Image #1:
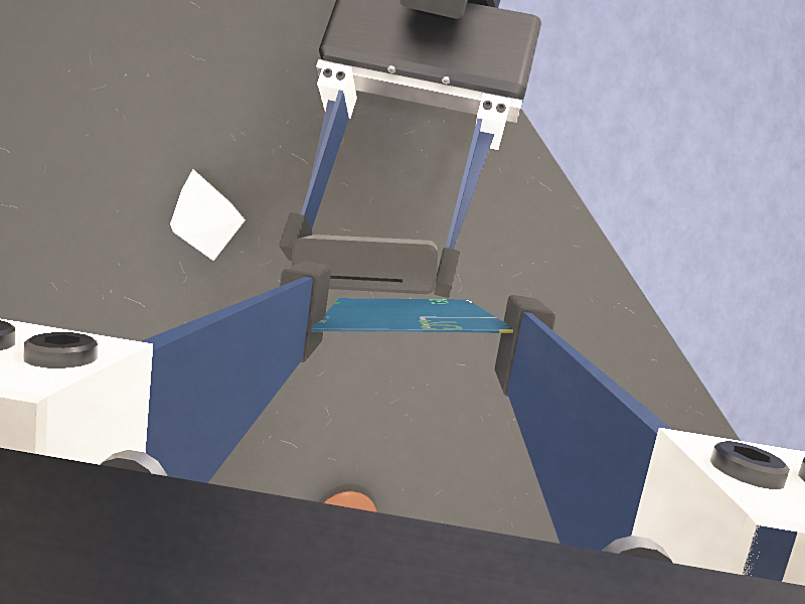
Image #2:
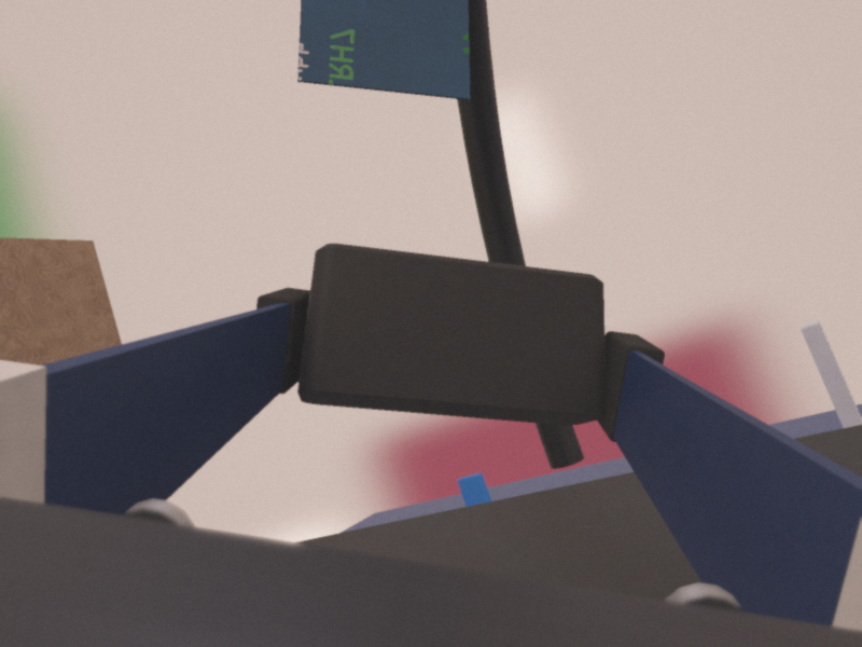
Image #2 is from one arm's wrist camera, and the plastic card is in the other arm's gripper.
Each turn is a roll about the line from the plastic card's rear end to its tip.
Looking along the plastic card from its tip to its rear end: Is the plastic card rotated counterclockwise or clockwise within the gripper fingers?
Clockwise

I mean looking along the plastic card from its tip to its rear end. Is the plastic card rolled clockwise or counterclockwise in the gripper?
Clockwise

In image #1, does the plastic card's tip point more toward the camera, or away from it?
Away

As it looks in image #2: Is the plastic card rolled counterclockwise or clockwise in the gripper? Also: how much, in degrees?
8° clockwise
